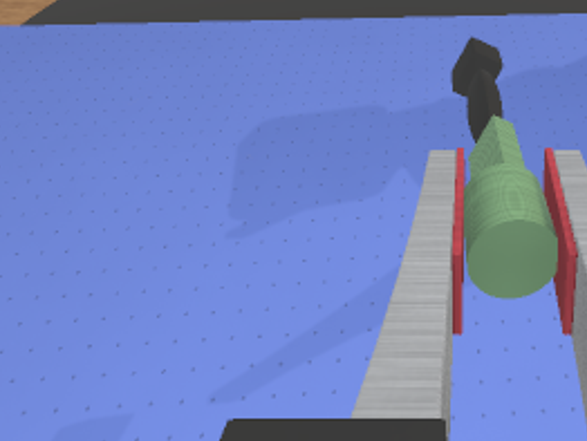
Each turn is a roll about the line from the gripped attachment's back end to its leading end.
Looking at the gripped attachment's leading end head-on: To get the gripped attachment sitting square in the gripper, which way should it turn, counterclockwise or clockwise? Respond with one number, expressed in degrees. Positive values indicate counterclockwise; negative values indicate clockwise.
-28
